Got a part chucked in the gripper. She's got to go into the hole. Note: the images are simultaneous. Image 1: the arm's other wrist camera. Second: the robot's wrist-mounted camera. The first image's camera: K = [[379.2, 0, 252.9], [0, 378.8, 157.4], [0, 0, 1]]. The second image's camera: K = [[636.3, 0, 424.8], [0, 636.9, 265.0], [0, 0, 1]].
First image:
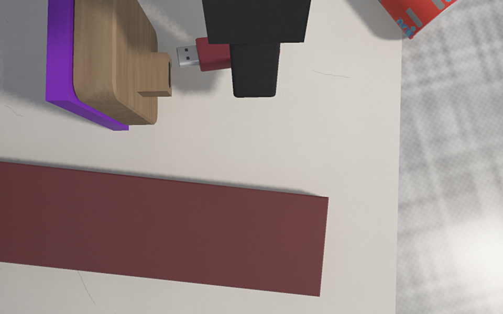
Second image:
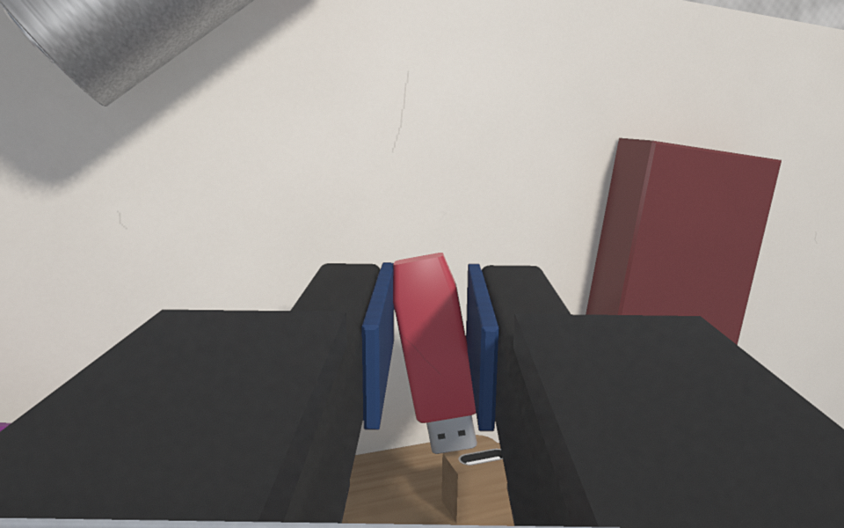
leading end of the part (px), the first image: [177, 57]
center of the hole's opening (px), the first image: [169, 74]
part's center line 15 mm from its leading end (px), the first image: [220, 52]
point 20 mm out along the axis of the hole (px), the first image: [227, 73]
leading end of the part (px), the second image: [454, 448]
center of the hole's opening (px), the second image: [483, 456]
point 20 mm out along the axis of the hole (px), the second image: [486, 355]
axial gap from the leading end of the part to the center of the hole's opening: 2.9 mm
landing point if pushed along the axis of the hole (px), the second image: [454, 463]
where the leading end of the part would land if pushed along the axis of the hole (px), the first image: [169, 57]
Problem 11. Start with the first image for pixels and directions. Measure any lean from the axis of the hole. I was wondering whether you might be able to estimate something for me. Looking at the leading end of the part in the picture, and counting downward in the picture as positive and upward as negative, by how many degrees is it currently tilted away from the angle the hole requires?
+6°
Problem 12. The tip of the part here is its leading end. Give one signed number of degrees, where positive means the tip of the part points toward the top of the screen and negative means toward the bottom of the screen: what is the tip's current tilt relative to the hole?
-6
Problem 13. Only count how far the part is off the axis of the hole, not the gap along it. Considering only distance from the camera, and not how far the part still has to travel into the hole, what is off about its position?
It is too far from the camera
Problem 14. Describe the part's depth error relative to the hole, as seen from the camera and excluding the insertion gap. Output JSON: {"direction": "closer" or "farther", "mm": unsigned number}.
{"direction": "farther", "mm": 1.6}
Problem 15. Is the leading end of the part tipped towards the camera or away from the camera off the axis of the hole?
towards
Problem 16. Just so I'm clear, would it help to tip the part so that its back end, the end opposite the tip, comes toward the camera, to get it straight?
Yes
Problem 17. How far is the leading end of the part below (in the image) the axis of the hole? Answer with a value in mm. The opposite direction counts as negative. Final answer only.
-5.7
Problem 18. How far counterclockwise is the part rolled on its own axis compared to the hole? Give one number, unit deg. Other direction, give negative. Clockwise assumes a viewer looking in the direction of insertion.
-20
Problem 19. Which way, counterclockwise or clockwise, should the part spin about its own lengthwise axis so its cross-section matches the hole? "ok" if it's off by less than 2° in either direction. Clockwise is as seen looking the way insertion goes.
counterclockwise
